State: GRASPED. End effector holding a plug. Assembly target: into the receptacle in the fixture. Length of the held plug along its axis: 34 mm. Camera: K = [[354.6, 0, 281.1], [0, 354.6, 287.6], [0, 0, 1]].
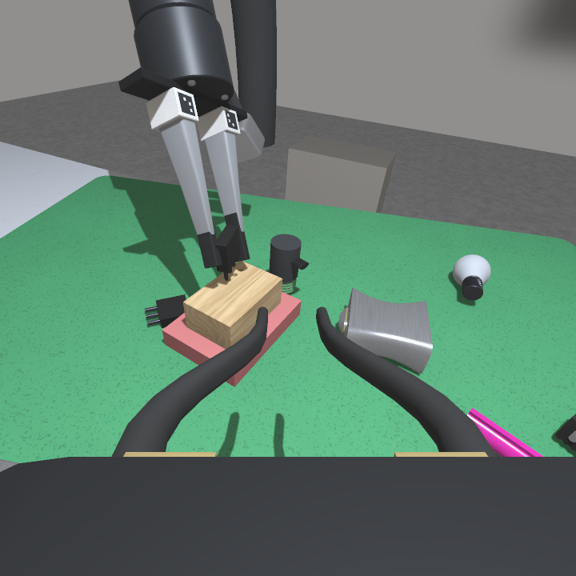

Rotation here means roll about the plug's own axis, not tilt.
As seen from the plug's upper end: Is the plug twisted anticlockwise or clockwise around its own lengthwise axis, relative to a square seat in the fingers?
Anticlockwise
